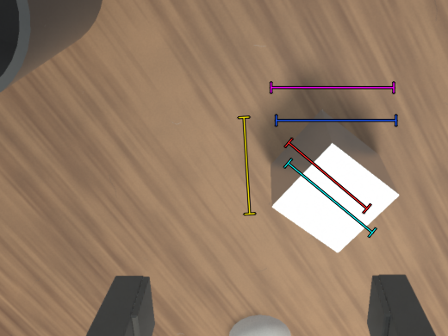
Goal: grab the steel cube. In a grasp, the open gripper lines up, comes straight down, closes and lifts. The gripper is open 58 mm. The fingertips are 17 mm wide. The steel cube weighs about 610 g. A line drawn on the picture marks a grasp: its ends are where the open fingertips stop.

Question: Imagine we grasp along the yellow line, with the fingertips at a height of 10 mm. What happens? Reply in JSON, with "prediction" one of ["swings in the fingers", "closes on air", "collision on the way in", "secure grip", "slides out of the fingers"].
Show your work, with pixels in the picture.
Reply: Open fingertips: (243, 117) and (249, 213)
Way in: clear.
Between the pads: nothing. They close 4 mm to the side of it.
Answer: {"prediction": "closes on air"}
